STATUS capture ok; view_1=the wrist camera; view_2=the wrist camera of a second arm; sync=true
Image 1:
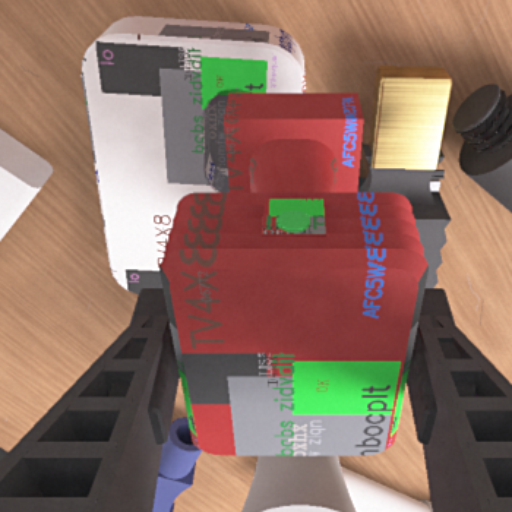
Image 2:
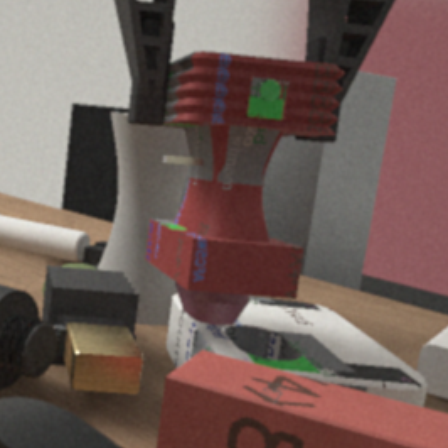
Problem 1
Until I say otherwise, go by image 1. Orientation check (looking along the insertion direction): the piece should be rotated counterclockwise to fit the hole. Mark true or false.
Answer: False
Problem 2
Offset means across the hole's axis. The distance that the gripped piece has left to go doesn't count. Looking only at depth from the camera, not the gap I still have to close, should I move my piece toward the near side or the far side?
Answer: Toward the near side.
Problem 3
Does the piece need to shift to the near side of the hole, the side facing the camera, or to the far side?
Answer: near
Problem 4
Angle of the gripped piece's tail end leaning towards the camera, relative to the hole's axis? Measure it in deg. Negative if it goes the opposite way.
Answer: -4
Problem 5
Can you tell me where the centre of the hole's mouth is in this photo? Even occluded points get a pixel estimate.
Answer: [236, 146]
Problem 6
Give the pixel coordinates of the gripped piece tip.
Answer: [293, 166]
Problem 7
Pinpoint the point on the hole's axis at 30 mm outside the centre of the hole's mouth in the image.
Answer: [226, 201]
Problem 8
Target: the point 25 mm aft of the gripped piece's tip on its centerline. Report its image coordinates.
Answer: [293, 220]
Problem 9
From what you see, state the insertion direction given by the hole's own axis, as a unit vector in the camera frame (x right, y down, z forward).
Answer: [0.00, -0.58, 0.81]
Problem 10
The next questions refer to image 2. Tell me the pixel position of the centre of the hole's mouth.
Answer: [260, 341]
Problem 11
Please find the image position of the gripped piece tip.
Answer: [207, 316]
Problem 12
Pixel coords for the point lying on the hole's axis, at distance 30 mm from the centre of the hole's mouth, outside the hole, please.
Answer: [276, 239]
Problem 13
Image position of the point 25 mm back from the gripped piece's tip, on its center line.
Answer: [218, 231]
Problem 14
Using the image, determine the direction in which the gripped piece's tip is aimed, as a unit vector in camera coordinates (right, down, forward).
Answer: [-0.09, 0.99, 0.11]
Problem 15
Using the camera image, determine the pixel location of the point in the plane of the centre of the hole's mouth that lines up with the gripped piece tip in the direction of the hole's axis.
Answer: [205, 333]
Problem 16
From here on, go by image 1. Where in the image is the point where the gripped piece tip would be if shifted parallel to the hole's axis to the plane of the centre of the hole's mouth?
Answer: [293, 157]
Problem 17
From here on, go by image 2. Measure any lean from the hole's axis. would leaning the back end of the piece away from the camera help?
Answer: no
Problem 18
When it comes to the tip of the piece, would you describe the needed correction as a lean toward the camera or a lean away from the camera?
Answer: Away
